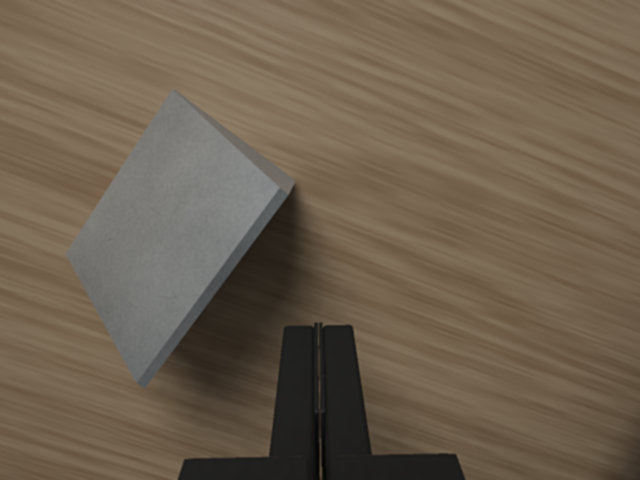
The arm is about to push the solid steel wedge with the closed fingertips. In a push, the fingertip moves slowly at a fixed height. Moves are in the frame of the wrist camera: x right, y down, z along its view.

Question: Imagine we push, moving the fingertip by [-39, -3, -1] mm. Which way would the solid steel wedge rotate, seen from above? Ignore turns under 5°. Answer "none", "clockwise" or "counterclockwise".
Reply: clockwise

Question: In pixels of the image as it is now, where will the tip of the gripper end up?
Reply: [136, 339]

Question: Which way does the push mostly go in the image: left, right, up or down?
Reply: left

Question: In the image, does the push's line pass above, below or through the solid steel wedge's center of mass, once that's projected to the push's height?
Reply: Below it

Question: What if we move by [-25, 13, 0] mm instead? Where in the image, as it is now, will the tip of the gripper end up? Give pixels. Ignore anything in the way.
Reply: [203, 413]
